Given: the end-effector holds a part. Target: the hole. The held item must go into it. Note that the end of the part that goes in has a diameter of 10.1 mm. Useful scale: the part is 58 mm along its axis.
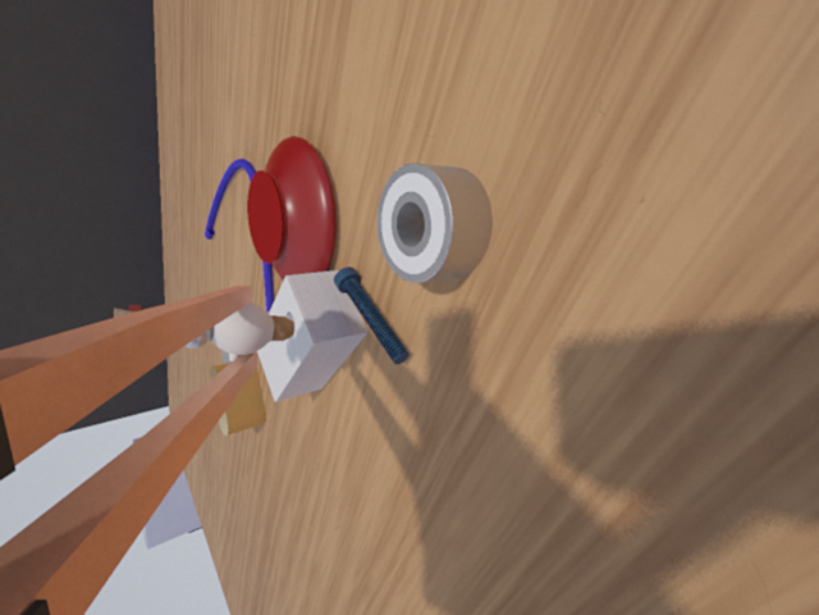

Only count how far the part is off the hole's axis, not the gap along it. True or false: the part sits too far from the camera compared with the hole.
False
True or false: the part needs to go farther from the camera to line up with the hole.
True
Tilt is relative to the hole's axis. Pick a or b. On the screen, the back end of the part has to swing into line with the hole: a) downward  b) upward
a
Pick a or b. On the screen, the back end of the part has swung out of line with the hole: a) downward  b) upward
b
